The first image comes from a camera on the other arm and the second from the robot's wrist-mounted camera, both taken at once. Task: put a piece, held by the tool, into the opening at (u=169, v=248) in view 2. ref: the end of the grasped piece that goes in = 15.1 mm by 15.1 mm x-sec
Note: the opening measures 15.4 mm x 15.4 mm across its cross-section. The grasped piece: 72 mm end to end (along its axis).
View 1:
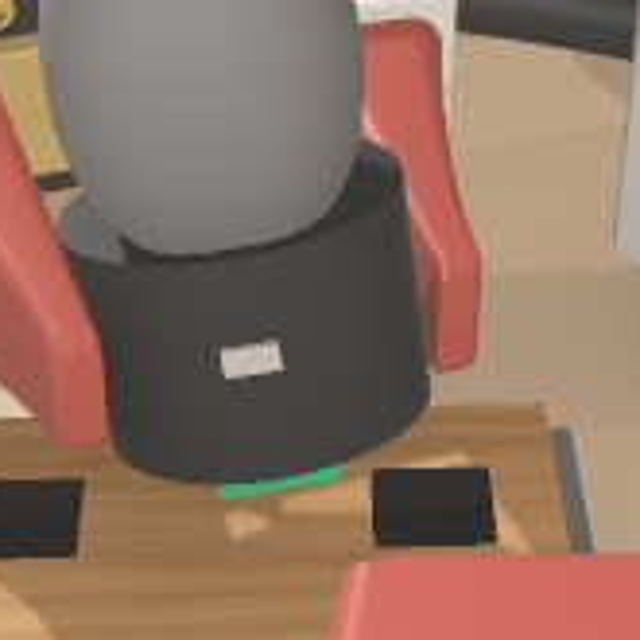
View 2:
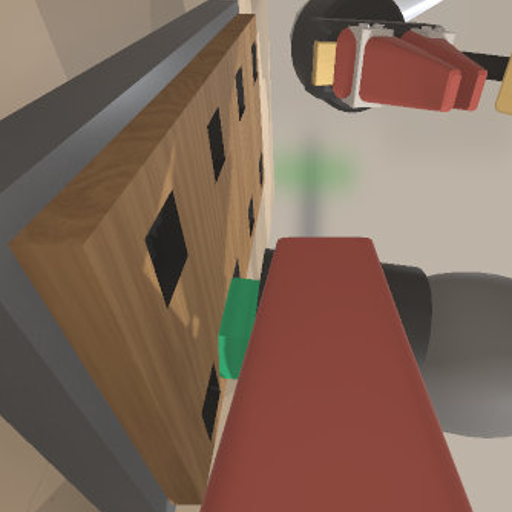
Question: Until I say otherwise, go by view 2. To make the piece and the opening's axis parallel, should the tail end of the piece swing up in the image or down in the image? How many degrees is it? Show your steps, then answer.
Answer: Tip at (225, 327)
50 mm back along its center line: (452, 351)
If it were straight, that would be at (461, 332)
The difference has a component of 21.3 px down in the image
At about 4.64 px/mm, that's 21.3 / 4.64 = 4.6 mm
Its tail end leans asin(4.6 / 50) = 5° that way, so its tip points up in the image
Answer: Up, 5 degrees
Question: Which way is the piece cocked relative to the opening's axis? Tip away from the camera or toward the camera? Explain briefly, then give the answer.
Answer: If it were straight, the piece would be seen about 79° from end-on
It's seen about 84° from end-on
Its tail end leans 84 - 79 = 5° away from the camera, so its tip points toward the camera
Answer: Toward
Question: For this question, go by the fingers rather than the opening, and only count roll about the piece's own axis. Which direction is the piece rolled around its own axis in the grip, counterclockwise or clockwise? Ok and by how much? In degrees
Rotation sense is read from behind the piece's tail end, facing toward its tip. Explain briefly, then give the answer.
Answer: Across its tip, its midline runs from (218, 356) to (230, 301)
Square in the fingers, that would run from (219, 360) to (230, 296)
So it's rolled about 16° clockwise
Answer: Clockwise, 16 degrees
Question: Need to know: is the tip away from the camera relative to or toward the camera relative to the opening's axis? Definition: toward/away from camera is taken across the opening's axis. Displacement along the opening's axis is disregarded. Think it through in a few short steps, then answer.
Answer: View 2: tip at (225, 327), opening at (169, 248)
View 1: tip at (278, 452), opening at (432, 506)
Let g be the gap along the axis, d the offset away from view 2's camera, and s the offset downward in view 2
s ≈ 15.0 mm
In view 2 it looks 10.9 mm out along the axis: 0.94 g + 0.33 d - 0.04 s = 10.9
In view 1 it looks 6.2 mm out along the axis: 0.77 g - 0.49 d + 0.41 s = 6.2
Solving: g = 7.9 mm, d = 12.3 mm
Answer: Away
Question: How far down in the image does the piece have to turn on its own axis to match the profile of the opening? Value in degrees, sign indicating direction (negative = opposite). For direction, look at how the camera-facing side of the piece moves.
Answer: -3
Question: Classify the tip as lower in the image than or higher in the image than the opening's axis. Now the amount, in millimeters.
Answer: Lower, 15.0 mm
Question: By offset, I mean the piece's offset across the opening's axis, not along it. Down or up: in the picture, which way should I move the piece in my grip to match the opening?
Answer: up
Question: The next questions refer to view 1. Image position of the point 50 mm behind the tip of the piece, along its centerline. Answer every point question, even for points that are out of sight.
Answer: (209, 92)
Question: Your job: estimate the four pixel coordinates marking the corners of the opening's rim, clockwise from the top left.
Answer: (369, 469), (488, 466), (498, 544), (374, 548)
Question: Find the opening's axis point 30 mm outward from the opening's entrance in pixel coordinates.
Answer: (436, 307)
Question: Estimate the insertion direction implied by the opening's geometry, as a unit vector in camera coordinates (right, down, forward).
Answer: [-0.03, 0.76, 0.65]
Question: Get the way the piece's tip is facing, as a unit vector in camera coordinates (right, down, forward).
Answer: [0.09, 0.75, 0.65]
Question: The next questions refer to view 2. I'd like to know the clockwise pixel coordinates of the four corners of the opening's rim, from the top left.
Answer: (172, 188), (188, 255), (167, 309), (144, 239)
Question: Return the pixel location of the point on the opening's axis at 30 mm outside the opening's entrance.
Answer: (337, 252)
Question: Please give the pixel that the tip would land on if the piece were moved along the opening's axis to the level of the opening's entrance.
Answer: (187, 326)
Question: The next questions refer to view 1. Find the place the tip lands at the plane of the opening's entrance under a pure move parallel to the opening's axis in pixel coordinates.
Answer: (280, 501)
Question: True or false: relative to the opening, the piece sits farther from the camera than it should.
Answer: True
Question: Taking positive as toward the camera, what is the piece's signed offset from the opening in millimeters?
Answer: -1.3 mm
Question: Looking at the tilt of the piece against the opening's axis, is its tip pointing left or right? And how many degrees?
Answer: Right, 7 degrees
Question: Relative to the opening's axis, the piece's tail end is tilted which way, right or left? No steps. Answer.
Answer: Left
